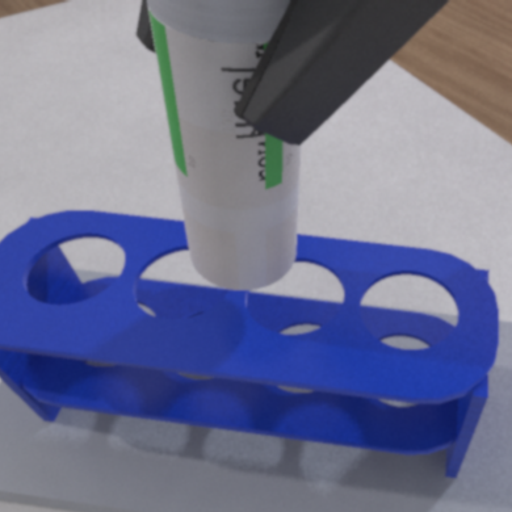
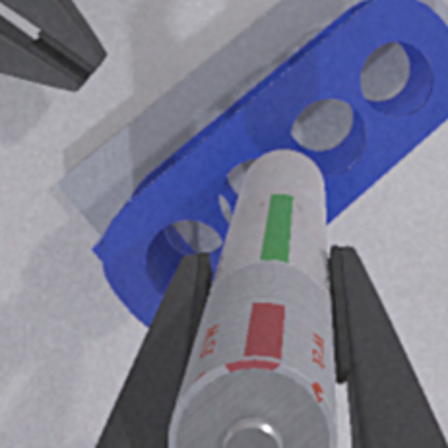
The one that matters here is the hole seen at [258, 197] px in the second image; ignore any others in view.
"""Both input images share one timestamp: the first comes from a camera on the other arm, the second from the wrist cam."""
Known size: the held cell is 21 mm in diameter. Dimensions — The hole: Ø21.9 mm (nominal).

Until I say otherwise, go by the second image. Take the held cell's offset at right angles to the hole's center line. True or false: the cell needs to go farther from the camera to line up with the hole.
True
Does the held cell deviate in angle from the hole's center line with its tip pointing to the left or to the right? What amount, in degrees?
right, 5 degrees
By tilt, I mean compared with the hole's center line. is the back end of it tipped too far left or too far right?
left
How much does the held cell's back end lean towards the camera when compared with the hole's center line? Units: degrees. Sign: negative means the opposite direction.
-5
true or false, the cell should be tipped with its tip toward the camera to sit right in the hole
false
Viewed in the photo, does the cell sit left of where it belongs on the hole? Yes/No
No
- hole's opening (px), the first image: (295, 293)
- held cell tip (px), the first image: (244, 252)
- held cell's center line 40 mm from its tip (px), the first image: (233, 66)
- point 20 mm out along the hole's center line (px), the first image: (285, 229)
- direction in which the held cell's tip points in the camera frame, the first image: [-0.15, 0.61, 0.78]
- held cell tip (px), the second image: (283, 189)
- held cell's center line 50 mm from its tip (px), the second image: (267, 328)
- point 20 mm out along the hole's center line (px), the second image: (257, 227)
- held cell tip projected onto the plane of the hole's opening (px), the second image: (282, 173)
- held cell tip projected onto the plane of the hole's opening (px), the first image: (253, 292)
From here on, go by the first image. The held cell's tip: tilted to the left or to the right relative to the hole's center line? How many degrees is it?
left, 7 degrees
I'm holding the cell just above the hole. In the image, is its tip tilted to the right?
No
